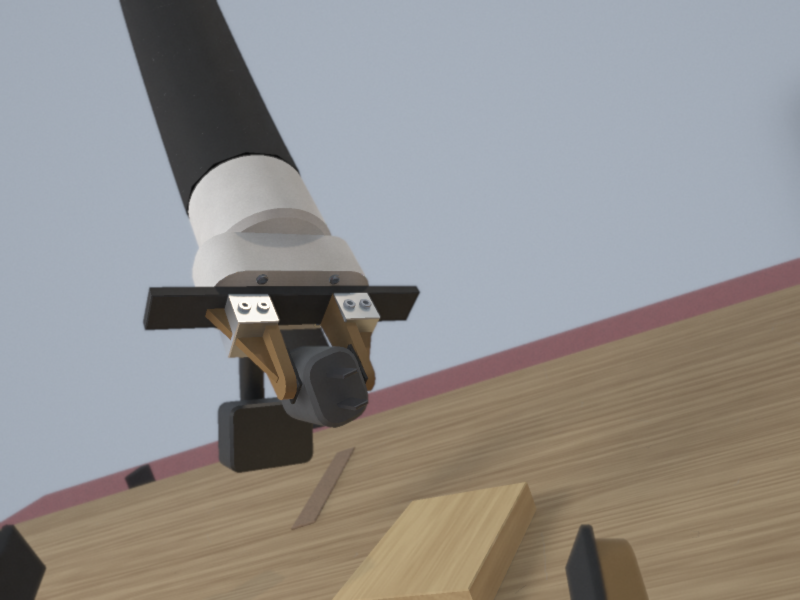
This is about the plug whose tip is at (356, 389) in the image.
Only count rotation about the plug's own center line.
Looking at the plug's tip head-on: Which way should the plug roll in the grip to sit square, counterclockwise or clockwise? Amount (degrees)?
clockwise, 19 degrees

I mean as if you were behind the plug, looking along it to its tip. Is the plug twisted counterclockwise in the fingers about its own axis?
no
